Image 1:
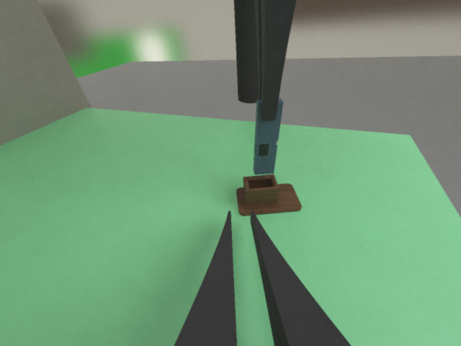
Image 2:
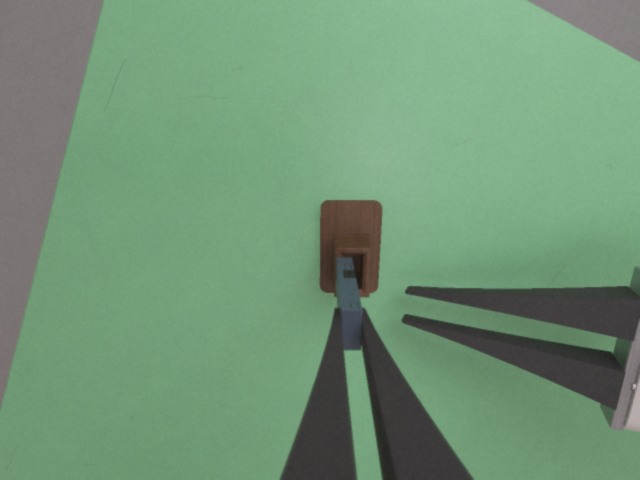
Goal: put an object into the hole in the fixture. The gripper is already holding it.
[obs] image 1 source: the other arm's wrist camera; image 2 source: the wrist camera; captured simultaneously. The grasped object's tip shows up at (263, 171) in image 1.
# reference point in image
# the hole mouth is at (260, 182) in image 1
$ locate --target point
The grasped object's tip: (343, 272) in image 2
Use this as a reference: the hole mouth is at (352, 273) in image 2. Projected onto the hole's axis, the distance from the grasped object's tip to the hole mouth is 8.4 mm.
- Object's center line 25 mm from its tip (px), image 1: (265, 150)
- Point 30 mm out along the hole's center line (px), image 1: (261, 157)
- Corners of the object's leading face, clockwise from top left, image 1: (253, 169), (271, 168), (273, 173), (254, 175)
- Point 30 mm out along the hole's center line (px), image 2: (356, 293)
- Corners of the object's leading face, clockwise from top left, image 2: (336, 257), (351, 257), (350, 287), (336, 287)
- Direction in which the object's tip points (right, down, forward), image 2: [0.01, -0.26, 0.96]
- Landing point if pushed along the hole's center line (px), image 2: (343, 267)
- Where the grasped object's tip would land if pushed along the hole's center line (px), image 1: (262, 177)
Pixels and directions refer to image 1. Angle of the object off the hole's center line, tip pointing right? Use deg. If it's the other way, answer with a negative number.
-2
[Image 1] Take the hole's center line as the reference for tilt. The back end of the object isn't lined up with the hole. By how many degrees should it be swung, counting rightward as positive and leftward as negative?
-2°
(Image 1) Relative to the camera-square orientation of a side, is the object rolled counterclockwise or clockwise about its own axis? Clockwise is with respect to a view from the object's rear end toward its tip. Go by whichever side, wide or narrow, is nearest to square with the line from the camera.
Counterclockwise
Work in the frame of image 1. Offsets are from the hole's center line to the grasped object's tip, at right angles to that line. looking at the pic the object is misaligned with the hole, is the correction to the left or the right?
to the left
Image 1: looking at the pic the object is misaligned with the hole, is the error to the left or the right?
to the right
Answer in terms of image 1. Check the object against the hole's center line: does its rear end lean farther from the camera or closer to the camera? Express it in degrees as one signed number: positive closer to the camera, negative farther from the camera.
-1
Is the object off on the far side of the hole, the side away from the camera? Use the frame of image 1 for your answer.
Yes
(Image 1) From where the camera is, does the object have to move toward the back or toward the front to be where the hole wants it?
front
